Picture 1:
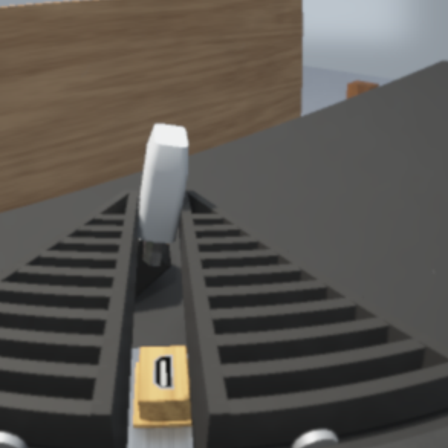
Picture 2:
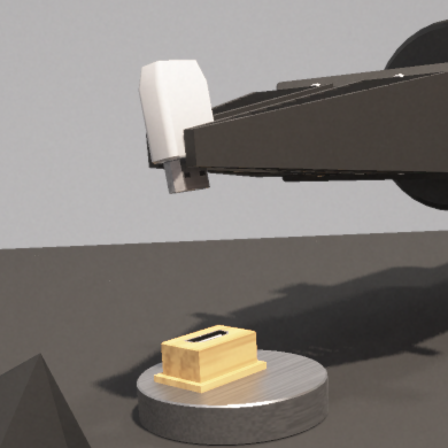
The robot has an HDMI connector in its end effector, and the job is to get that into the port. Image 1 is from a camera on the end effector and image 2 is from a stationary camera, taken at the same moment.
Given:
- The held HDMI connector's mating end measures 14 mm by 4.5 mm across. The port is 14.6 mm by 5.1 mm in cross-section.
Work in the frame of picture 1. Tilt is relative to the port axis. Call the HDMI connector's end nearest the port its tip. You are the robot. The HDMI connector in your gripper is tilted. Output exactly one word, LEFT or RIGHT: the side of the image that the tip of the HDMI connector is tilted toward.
LEFT
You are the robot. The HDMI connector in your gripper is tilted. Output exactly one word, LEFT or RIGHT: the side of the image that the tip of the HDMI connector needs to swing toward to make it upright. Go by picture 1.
RIGHT
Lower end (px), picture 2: (192, 190)
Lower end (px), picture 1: (151, 252)
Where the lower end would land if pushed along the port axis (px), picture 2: (201, 341)
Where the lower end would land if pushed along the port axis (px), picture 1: (157, 361)
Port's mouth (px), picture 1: (163, 371)
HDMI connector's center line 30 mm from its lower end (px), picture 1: (167, 154)
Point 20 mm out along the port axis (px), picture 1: (160, 327)
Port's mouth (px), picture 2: (208, 336)
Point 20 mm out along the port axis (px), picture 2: (205, 271)
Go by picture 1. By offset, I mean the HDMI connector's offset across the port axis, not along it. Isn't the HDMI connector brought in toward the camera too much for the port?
No
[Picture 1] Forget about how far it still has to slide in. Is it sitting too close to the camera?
No
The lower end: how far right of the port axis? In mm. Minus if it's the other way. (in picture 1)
-1.5
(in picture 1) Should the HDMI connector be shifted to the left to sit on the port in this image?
No
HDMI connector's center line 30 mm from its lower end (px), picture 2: (172, 84)
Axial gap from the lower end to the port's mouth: 44.2 mm
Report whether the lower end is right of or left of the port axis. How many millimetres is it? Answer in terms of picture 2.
Left, 2.3 mm
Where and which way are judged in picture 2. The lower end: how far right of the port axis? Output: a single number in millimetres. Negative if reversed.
-2.3
